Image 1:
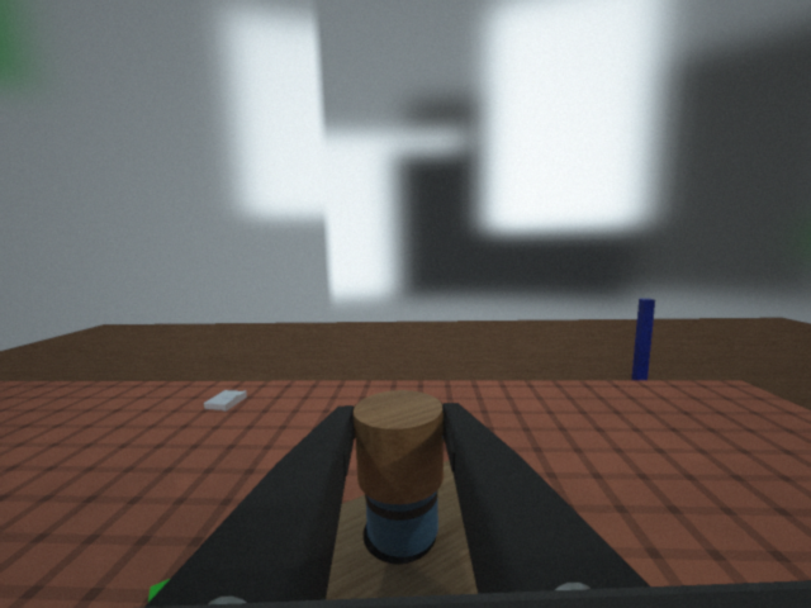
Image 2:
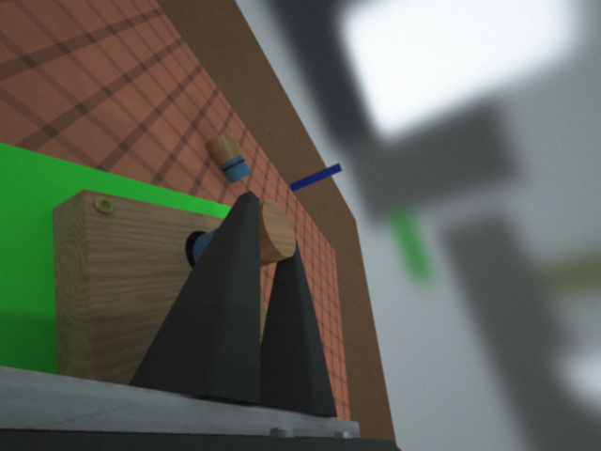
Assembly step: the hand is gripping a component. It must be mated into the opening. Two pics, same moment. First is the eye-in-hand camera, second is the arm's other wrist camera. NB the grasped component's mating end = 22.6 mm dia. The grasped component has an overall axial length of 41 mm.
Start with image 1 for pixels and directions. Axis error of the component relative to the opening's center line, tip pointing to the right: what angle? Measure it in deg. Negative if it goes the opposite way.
1
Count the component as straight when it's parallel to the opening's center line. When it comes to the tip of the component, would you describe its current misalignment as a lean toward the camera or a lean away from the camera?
Toward
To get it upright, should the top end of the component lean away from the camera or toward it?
toward
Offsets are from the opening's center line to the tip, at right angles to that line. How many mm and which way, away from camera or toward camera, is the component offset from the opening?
2.5 mm toward the camera.
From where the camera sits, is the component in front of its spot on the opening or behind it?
in front
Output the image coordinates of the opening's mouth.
[399, 531]
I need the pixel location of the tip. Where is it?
[402, 528]
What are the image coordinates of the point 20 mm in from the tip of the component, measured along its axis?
[400, 470]
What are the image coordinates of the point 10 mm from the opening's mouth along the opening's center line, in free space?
[399, 504]
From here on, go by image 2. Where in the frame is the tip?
[210, 256]
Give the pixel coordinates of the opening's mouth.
[204, 253]
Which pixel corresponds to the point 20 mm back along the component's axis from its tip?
[242, 243]
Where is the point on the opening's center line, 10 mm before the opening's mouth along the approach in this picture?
[220, 247]
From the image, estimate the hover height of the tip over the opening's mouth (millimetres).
3.4
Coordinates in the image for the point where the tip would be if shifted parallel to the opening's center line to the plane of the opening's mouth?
[205, 258]
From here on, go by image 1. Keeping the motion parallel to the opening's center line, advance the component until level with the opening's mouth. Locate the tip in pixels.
[403, 537]
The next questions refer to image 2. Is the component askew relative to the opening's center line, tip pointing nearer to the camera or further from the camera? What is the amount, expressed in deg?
1° nearer
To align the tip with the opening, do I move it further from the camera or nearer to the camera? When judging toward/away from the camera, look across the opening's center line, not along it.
further
